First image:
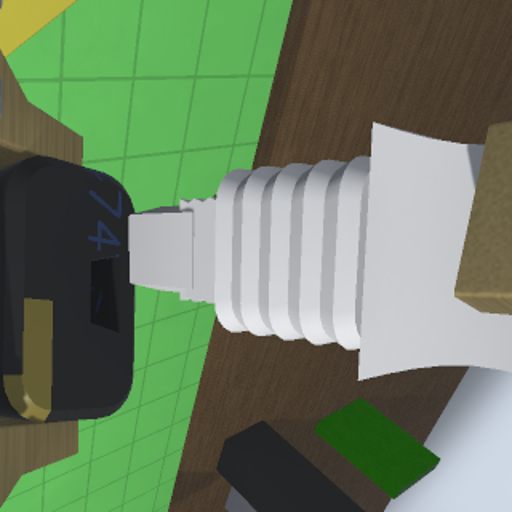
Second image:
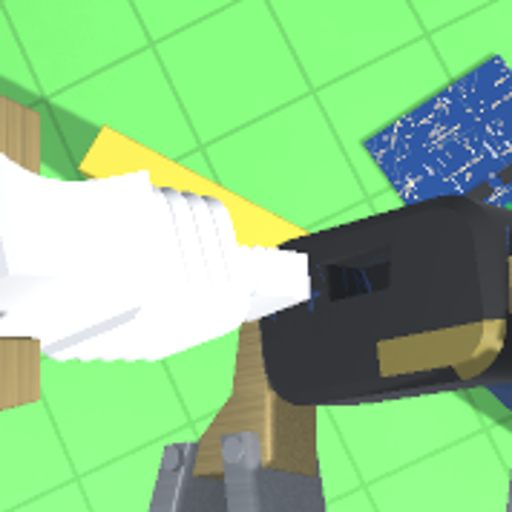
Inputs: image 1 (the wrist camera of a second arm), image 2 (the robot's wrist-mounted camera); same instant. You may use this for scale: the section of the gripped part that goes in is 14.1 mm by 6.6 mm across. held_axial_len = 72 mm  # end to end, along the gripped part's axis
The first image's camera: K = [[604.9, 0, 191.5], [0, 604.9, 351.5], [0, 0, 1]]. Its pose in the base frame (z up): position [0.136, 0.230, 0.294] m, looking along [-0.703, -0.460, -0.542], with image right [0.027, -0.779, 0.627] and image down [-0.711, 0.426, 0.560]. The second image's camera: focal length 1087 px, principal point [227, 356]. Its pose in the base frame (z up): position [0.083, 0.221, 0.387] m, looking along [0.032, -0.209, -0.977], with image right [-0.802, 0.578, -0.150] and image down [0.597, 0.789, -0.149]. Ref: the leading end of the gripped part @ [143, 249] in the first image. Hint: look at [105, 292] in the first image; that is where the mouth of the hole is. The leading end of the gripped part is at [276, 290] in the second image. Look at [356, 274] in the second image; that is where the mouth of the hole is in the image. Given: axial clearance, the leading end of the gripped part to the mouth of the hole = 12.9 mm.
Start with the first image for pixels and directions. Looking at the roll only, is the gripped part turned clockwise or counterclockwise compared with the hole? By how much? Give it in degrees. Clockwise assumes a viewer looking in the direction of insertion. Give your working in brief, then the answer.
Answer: Across its tip, its midline runs from [143, 209] to [144, 287]
Matched to the hole, that would run from [147, 210] to [139, 287]
So it's rolled about 8° counterclockwise
=> counterclockwise, 8°
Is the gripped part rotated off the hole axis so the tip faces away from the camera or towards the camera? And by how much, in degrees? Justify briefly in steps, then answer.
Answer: If it were straight, the gripped part would be seen about 43° from end-on
It's seen about 39° from end-on
Its tail end leans 43 - 39 = 4° towards the camera, so its tip points away from the camera
=> away, 4°
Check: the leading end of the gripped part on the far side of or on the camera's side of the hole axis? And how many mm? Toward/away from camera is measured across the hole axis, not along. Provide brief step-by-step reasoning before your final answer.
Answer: The first image: tip at [143, 249], hole at [105, 292]
The second image: tip at [276, 290], hole at [356, 274]
Let g be the gap along the axis, d the offset away from the first image's camera, and s the offset downward in the first image
s ≈ -6.7 mm
In the first image it looks 7.1 mm out along the axis: 0.63 g + 0.78 d + 0.04 s = 7.1
In the second image it looks 4.2 mm across the axis (down is positive): -0.86 d - 0.51 s = 4.2
Solving: g = 12.8 mm, d = -0.9 mm
=> camera's side, 0.9 mm
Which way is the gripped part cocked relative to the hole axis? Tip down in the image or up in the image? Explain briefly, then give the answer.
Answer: Tip at [143, 249]
50 mm back along its center line: [433, 256]
If it were straight, that would be at [446, 199]
The difference has a component of 54.9 px down in the image
At about 9.17 px/mm, that's 54.9 / 9.17 = 6.0 mm
Its tail end leans asin(6.0 / 50) = 7° that way, so its tip points up in the image
=> up
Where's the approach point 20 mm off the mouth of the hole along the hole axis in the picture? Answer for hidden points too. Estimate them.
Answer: [183, 285]
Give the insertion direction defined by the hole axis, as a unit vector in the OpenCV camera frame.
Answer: [-0.73, -0.01, 0.68]
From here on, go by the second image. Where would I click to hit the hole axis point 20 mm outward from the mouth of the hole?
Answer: [277, 262]
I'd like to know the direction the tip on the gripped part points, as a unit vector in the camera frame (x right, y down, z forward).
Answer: [0.56, 0.00, 0.83]
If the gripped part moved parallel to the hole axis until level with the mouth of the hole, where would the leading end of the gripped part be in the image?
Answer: [326, 295]
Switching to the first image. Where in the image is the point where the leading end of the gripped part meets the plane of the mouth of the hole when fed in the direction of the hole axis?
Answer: [96, 256]
